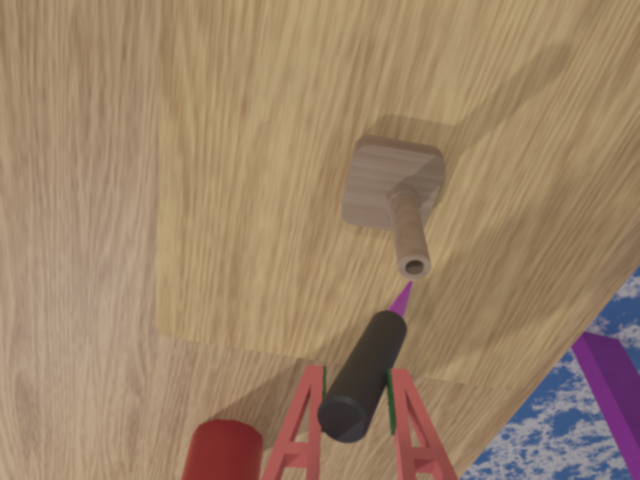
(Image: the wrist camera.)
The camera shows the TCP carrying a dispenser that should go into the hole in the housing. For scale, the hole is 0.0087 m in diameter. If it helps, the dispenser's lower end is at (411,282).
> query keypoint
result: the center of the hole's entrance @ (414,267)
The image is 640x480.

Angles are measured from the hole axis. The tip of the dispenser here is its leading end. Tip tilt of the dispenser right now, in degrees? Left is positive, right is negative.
-12°
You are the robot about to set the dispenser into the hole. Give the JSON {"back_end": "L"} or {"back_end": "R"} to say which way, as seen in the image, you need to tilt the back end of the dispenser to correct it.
{"back_end": "R"}
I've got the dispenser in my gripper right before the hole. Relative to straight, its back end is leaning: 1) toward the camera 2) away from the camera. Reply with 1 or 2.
1
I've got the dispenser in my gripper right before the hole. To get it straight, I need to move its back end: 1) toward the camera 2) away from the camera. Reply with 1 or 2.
2
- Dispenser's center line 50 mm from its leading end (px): (388,328)
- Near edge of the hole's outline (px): (413,260)
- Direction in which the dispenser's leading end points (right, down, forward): [0.32, -0.24, 0.92]
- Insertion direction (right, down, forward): [0.03, -0.60, 0.80]
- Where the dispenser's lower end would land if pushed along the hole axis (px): (408,267)
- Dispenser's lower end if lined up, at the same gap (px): (417,282)
